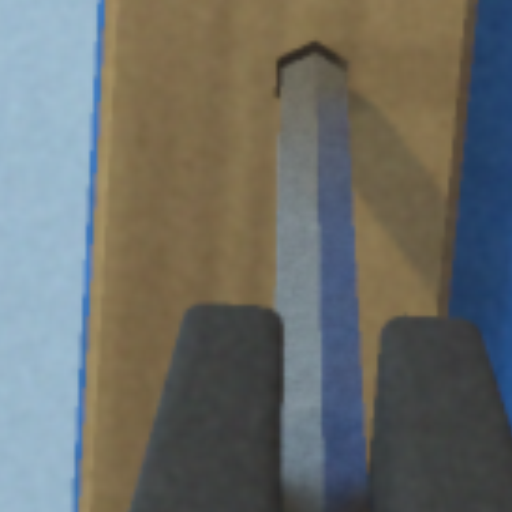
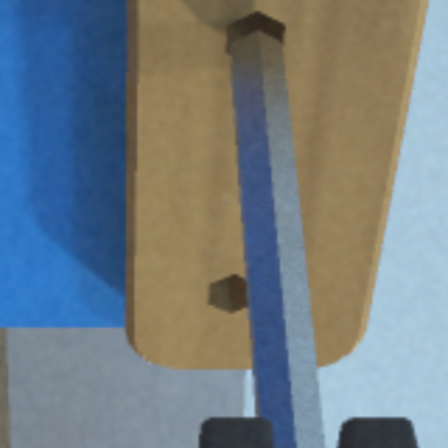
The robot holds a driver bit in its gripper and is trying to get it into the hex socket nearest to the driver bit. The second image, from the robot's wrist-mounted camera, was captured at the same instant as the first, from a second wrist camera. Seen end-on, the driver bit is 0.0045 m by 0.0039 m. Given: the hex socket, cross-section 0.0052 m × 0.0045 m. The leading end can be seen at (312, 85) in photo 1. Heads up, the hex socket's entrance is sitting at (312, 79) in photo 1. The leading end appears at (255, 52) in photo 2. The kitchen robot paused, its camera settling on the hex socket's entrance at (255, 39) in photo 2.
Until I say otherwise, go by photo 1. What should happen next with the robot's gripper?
It's lined up and straight, so guide it straight in.
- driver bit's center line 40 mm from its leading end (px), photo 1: (318, 457)
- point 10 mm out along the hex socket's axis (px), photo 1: (313, 147)
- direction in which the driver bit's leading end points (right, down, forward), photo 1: [-0.01, -0.23, 0.97]
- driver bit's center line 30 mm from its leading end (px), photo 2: (281, 338)
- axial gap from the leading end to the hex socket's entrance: 1.5 mm
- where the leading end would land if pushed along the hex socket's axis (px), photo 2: (254, 41)
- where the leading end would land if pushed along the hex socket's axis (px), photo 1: (312, 76)
